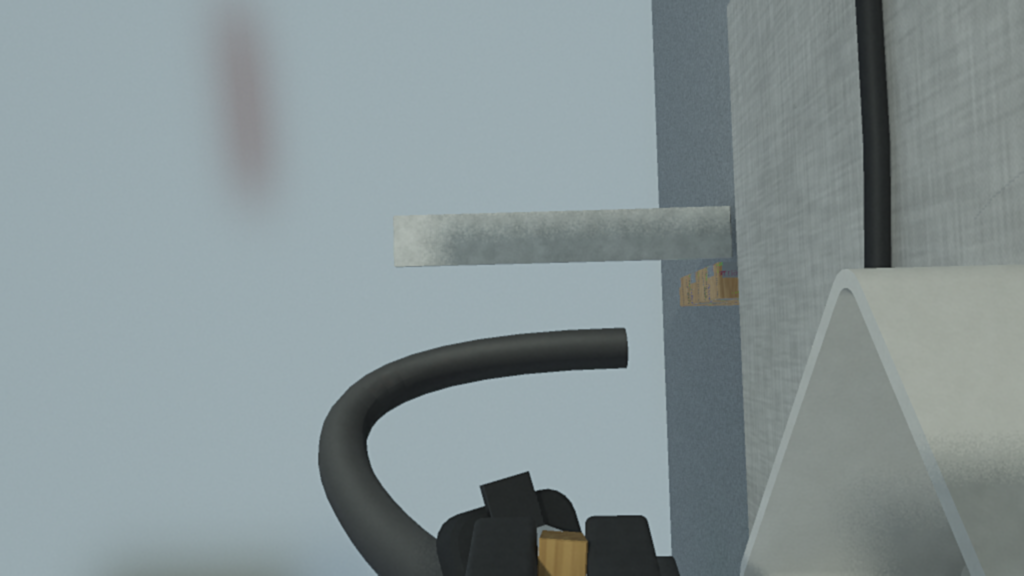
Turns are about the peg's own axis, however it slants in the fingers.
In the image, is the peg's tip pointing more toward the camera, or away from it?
Away
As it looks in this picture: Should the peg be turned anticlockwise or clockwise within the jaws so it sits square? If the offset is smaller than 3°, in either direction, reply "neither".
Anticlockwise
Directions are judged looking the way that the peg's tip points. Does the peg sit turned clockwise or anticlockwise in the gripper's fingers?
Clockwise
